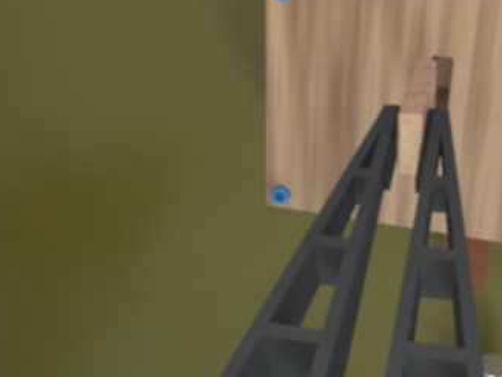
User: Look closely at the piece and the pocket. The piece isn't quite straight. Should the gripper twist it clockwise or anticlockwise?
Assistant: clockwise
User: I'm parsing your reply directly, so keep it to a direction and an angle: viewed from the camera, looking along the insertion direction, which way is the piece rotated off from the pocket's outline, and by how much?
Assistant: counterclockwise 3°
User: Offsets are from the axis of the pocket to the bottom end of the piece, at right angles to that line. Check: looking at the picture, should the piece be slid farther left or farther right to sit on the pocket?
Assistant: Farther right
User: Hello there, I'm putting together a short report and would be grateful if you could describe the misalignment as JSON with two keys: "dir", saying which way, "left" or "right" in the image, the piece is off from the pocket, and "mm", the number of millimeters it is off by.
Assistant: {"dir": "left", "mm": 3.9}
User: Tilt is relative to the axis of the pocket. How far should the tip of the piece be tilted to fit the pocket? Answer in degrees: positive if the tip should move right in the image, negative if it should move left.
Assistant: +2°
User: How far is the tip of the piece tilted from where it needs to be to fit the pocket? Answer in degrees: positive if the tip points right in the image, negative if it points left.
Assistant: -2°
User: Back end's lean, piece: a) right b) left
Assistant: a
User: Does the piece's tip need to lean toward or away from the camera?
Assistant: It needs to lean away from the camera.
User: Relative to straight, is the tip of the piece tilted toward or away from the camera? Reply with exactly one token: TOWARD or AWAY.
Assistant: TOWARD
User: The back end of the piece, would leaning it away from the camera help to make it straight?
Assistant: No
